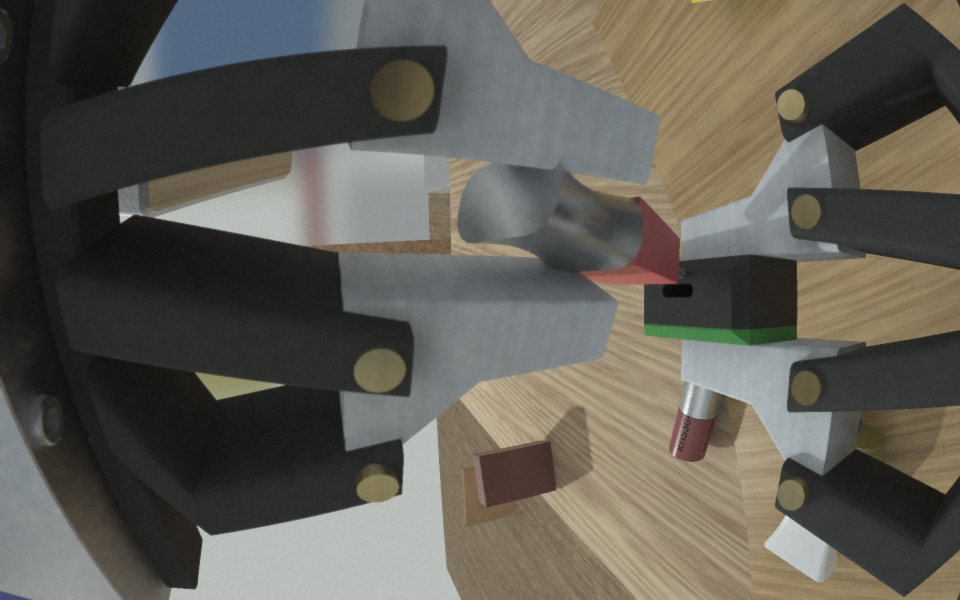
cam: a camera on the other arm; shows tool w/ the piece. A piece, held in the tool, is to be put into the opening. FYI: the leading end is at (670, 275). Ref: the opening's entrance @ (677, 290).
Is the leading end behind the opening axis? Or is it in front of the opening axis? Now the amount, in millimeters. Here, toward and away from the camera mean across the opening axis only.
behind, 0.5 mm

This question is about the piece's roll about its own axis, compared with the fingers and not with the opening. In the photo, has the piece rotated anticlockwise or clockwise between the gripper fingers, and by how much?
It has rotated 24° anticlockwise between the fingers.

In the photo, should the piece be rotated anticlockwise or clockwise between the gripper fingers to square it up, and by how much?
It should be rotated 24° clockwise between the fingers.

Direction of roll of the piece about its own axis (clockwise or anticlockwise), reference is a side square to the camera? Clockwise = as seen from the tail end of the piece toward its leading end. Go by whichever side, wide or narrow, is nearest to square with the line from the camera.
anticlockwise

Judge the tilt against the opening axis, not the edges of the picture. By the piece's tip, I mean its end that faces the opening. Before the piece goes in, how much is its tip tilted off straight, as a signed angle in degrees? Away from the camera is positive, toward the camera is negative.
+18°

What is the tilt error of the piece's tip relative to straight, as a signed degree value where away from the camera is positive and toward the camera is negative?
+18°

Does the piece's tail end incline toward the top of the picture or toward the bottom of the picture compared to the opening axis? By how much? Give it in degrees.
up, 11°
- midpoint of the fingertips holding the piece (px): (597, 226)
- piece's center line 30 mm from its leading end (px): (545, 215)
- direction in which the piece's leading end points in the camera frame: [0.77, 0.18, 0.62]
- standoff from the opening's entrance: 1.0 mm
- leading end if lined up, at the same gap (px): (672, 290)
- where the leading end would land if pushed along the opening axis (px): (675, 275)
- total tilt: 21°
